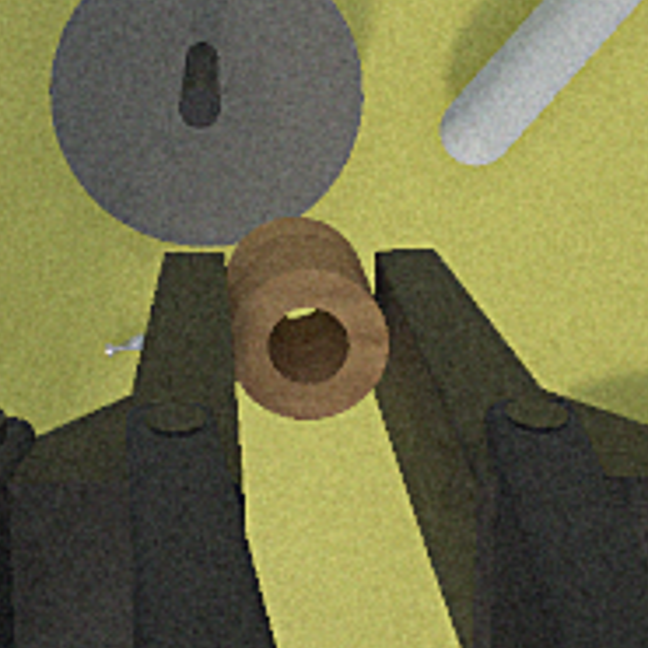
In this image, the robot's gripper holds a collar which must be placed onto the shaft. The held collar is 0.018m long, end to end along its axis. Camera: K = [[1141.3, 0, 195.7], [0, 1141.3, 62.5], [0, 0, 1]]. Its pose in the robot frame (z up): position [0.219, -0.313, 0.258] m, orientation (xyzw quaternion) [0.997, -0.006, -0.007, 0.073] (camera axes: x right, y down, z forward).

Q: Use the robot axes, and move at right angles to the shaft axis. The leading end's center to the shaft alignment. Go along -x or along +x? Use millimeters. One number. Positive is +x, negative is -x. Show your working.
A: Move right ≈ -12.1 mm, along [1.00, -0.01, 0.00]
Move down in the image ≈ -12.4 mm, along [-0.01, -1.00, 0.00]
x: -12.1 × 1.0 + -12.4 × -0.01 = -12.0 mm
Answer: -12.0
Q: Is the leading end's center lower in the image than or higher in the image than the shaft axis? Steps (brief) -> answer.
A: Leading end at x=293, y=282, shaft at x=199, y=108
Gap along the axis ≈ 49.5 mm
Pushed straight on, it lands at x=272, y=182
Its miss has a component of 73.7 px down in the image
Scale that way ≈ 5.93 px/mm
Offset = 73.7 / 5.93 = 12.4 mm
Answer: Lower
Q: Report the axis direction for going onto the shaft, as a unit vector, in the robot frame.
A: [0.00, 0.00, -1.00]
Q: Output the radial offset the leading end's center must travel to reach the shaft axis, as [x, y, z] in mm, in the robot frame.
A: [-11.9, 12.6, 0.0]
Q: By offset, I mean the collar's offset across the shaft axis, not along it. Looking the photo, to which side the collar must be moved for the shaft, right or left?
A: Left
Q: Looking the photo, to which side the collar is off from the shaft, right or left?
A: Right
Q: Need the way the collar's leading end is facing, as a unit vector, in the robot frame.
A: [-0.01, 0.04, -1.00]
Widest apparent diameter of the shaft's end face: 42 px
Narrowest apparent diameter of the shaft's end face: 41 px
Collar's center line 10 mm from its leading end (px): x=301, y=315
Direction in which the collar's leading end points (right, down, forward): [0.00, -0.18, 0.98]
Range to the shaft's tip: 18.8 cm
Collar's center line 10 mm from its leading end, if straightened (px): x=300, y=312
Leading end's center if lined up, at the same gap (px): x=195, y=184
